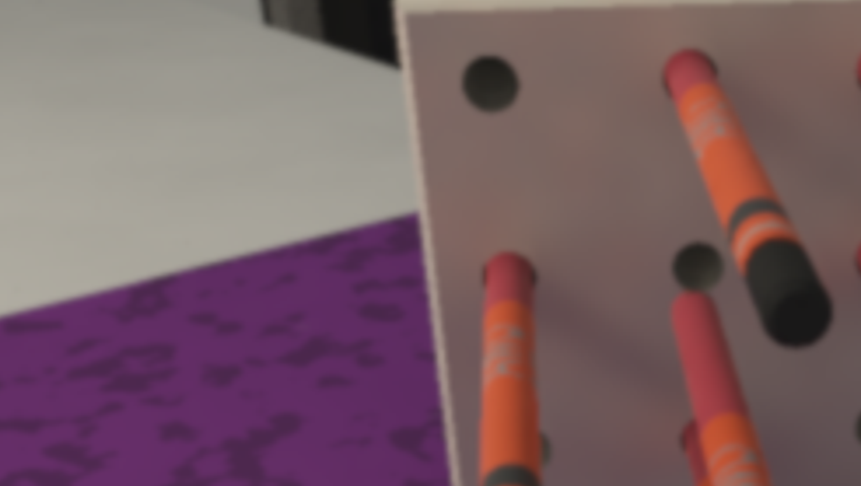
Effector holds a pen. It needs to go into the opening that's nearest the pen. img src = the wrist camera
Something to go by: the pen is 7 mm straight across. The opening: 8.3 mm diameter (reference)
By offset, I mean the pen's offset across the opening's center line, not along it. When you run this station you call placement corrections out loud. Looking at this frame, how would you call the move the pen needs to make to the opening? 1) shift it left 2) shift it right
2
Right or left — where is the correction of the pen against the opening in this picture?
Right
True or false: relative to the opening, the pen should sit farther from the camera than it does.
False
